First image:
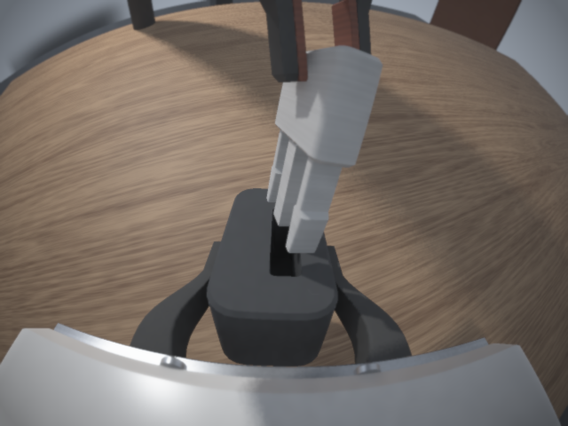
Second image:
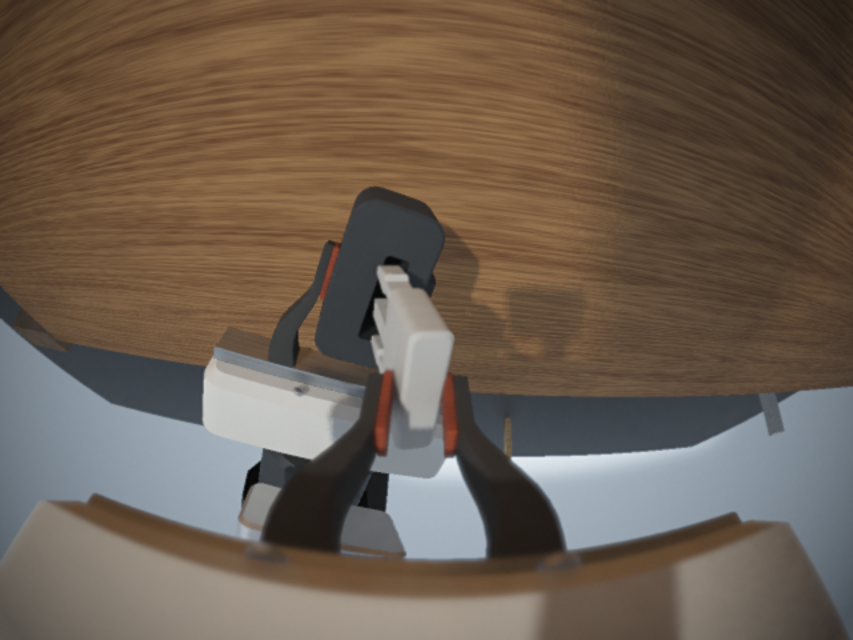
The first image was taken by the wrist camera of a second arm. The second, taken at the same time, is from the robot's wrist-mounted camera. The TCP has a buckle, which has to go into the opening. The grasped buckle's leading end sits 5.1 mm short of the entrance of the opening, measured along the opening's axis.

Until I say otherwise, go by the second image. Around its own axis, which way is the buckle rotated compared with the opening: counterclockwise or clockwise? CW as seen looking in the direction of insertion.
Counterclockwise

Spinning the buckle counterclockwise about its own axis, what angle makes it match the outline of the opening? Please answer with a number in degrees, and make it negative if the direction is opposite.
-14

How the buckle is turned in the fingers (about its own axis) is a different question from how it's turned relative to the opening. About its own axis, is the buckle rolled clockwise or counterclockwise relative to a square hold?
Clockwise

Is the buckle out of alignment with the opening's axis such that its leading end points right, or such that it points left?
Left

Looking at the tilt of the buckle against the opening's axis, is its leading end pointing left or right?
Left

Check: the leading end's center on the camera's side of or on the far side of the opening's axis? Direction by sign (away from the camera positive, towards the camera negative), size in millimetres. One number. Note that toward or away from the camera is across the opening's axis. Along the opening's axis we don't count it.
-0.6

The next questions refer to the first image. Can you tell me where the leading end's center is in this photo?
x=287, y=221

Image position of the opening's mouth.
x=285, y=236

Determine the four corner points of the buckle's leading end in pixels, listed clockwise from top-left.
x=266, y=197, x=286, y=198, x=315, y=252, x=288, y=253

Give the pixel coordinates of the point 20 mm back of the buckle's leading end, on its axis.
x=302, y=157

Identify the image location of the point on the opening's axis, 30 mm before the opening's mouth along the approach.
x=291, y=140

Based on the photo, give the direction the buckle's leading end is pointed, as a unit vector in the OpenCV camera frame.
[-0.20, 0.86, 0.48]

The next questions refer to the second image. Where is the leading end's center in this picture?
x=385, y=306

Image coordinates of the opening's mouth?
x=382, y=301

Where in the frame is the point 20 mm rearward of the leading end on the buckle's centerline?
x=397, y=337

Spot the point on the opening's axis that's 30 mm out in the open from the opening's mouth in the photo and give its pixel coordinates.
x=385, y=349

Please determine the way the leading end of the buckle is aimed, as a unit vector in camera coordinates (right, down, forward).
[-0.28, -0.49, 0.83]

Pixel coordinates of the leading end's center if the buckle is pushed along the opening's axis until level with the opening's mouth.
x=384, y=299

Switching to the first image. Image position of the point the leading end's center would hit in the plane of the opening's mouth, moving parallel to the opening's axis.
x=286, y=234

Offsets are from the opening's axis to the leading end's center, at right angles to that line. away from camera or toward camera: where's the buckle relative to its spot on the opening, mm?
away from camera, 0.9 mm
